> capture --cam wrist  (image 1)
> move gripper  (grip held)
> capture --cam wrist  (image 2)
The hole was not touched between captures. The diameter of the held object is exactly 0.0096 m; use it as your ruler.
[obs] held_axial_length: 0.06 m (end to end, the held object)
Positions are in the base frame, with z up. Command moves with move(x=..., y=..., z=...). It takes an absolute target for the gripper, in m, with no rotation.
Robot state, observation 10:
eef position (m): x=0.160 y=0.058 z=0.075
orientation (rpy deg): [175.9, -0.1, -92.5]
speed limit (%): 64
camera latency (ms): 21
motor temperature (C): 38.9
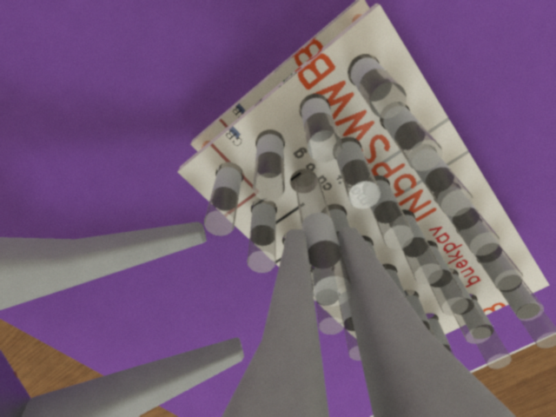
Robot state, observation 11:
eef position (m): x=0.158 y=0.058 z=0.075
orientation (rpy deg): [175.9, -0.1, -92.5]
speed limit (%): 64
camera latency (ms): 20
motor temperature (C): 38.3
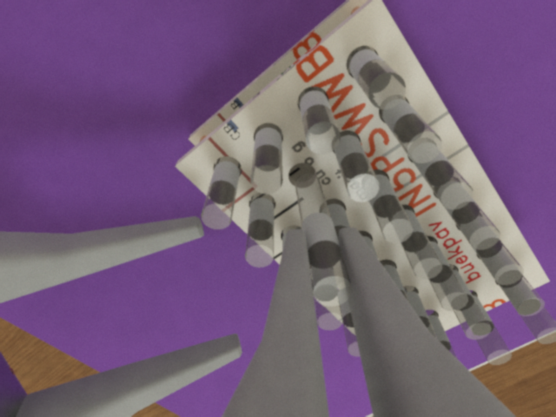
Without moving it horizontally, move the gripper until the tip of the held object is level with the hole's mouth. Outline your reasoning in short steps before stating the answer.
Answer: Now at x=0.158 y=0.058 z=0.075
Move by x=0.000 y=0.000 z=-0.005
x: 0.158 + 0.000 = 0.158
y: 0.058 + 0.000 = 0.058
z: 0.075 - 0.005 = 0.070
So: move(x=0.158, y=0.058, z=0.070)

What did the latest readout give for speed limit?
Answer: 64%

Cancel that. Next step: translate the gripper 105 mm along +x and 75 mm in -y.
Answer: move(x=0.263, y=-0.017, z=0.075)
